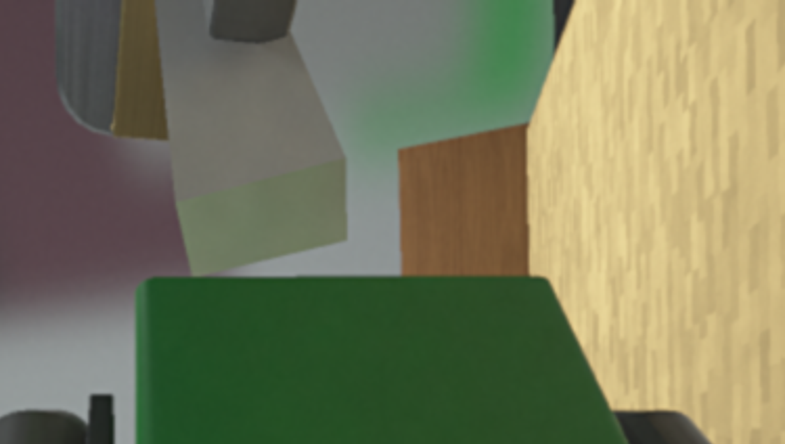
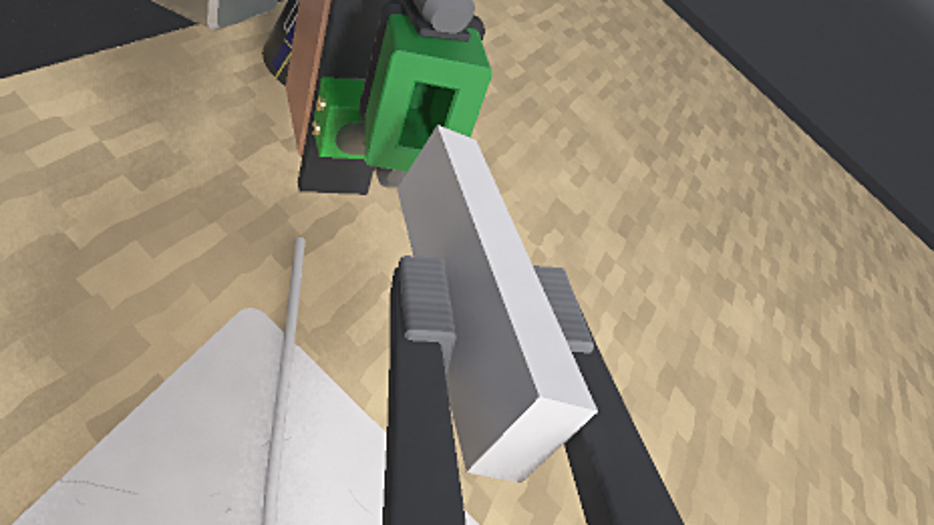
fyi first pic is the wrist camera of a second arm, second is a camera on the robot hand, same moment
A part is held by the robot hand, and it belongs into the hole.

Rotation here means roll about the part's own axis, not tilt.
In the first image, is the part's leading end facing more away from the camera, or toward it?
Toward
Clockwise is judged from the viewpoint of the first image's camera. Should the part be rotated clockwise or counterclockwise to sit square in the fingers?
Clockwise
